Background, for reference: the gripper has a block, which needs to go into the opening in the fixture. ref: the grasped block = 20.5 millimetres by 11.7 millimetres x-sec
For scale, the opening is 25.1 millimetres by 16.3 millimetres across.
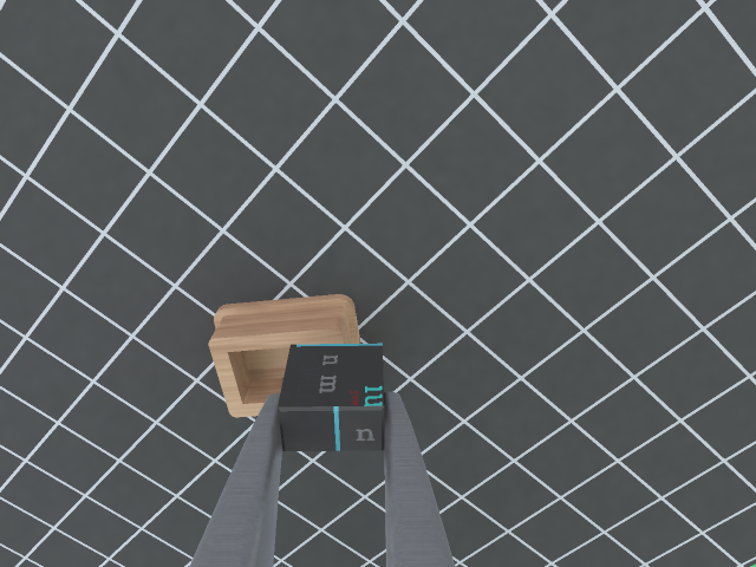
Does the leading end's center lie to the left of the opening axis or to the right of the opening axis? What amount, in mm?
right, 12.0 mm
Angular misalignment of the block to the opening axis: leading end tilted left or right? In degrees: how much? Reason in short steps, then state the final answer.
Leading end at (337, 363)
20 mm back along its center line: (332, 425)
If it were straight, that would be at (327, 421)
The difference has a component of 6.3 px right
At about 5.04 px/mm, that's 6.3 / 5.04 = 1.2 mm
Its back end leans asin(1.2 / 20) = 3° that way, so its leading end points left
So: left, 3°
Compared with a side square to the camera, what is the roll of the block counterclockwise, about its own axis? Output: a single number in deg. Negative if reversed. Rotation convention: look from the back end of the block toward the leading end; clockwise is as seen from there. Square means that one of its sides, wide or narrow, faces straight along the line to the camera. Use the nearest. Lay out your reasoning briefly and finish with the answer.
Across its leading end, its midline runs from (295, 363) to (380, 362)
Square to the camera, that would run from (295, 360) to (379, 366)
So it's rolled about 6° counterclockwise
So: 6
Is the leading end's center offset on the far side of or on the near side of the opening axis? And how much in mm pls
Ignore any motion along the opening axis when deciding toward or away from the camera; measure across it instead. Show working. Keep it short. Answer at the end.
Leading end at (337, 363), opening at (283, 375)
Gap along the axis ≈ 10.0 mm
Pushed straight in, it lands at (342, 339)
Its miss has a component of 48.5 px to the near side
Scale that way ≈ 3.31 px/mm
Offset = 48.5 / 3.31 = 14.7 mm
So: near side, 14.7 mm
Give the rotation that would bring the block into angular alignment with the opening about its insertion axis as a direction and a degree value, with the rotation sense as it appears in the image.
anticlockwise 7 deg
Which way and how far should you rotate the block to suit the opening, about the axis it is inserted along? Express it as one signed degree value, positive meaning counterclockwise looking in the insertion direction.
+7°
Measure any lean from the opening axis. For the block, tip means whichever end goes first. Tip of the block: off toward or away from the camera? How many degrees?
Toward, 2°
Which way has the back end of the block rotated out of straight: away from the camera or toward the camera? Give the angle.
Away from the camera, 2°
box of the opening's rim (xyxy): [227, 344, 336, 404]
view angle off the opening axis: 38°
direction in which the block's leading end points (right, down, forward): [-0.01, -0.50, 0.87]
